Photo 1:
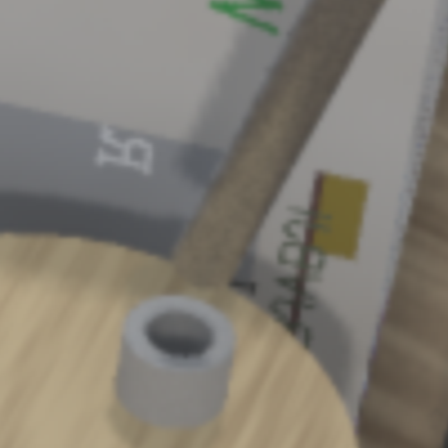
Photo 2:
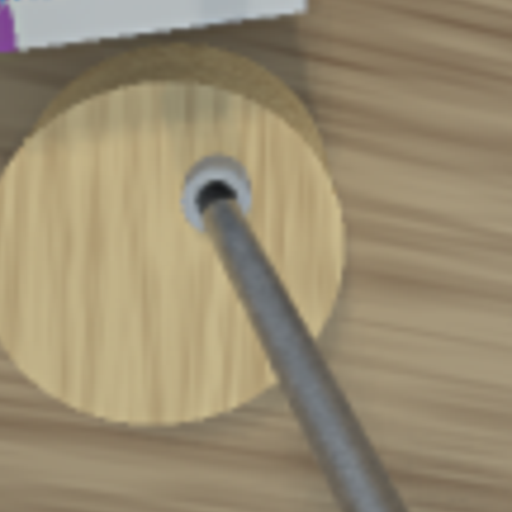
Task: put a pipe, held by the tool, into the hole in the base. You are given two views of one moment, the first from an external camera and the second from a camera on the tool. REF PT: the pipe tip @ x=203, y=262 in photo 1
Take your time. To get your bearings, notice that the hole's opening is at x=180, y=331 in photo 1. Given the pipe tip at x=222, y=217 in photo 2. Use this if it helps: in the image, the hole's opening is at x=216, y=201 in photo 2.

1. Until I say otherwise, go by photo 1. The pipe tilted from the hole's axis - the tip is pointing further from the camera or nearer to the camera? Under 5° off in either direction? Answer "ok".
further
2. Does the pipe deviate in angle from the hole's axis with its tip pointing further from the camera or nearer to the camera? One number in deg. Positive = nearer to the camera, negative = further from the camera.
-12
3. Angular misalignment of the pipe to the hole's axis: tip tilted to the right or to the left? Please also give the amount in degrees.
left, 12°
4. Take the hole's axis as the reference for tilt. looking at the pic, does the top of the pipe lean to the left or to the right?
right
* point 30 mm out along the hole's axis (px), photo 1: x=211, y=131
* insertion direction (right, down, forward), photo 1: [-0.02, 0.78, 0.62]
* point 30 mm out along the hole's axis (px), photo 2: x=212, y=256
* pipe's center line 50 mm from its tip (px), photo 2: x=302, y=372
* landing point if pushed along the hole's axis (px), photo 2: x=223, y=199
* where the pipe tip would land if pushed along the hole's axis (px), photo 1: x=192, y=333
